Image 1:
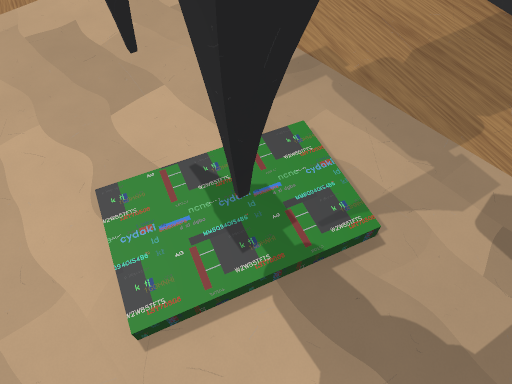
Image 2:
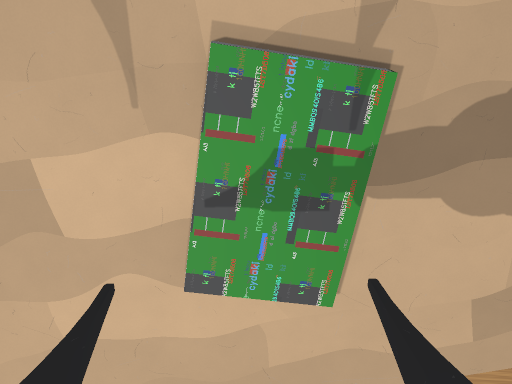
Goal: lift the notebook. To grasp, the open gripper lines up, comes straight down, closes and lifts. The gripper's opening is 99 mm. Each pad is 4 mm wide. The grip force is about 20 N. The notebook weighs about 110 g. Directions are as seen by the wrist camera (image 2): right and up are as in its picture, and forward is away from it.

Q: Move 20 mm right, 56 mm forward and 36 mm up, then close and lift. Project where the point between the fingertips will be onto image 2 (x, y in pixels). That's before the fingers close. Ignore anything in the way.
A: (284, 192)

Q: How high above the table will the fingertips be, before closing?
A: 7 mm

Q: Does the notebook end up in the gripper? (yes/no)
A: yes
